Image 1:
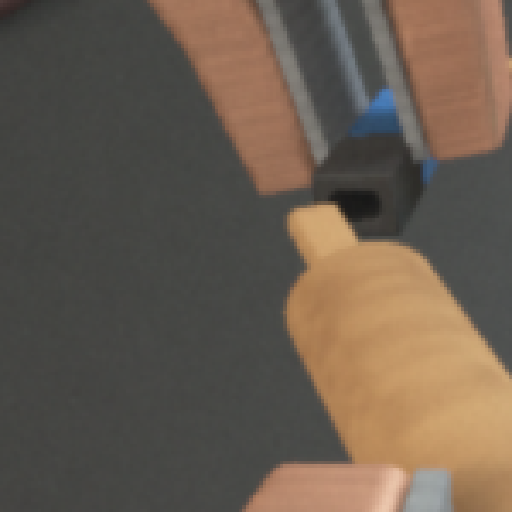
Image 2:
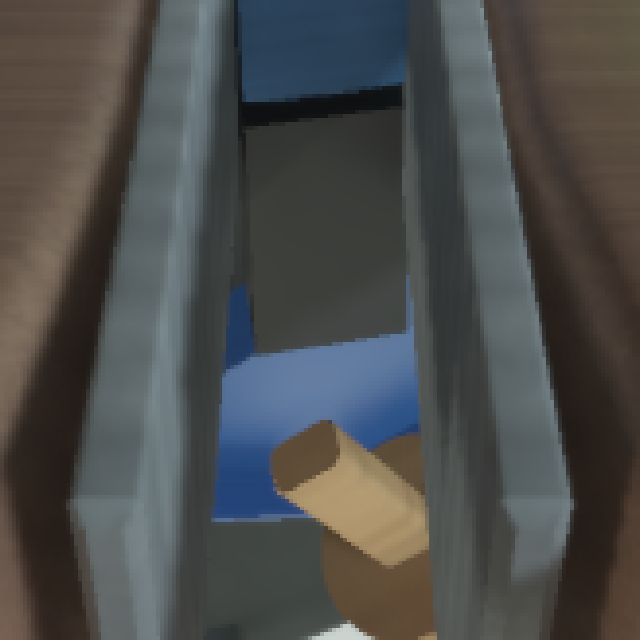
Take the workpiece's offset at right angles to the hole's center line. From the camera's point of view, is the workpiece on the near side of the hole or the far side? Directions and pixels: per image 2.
The near side.
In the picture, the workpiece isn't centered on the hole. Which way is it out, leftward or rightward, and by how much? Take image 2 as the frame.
Leftward, 1 mm
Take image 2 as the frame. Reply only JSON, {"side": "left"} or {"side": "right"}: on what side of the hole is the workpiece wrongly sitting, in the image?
{"side": "left"}
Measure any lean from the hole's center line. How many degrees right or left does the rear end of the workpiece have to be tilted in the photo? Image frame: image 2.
25.9° left.
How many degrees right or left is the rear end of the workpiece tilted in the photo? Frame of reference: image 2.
25.9° right.
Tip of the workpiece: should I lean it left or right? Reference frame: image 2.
Right.
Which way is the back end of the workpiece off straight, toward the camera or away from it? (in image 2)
Away from the camera, by 16.6°.
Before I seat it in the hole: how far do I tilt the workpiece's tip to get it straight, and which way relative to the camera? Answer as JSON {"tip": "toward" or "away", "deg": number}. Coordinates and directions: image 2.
{"tip": "away", "deg": 16.6}
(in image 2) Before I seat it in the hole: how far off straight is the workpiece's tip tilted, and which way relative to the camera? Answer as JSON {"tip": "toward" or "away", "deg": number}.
{"tip": "toward", "deg": 16.6}
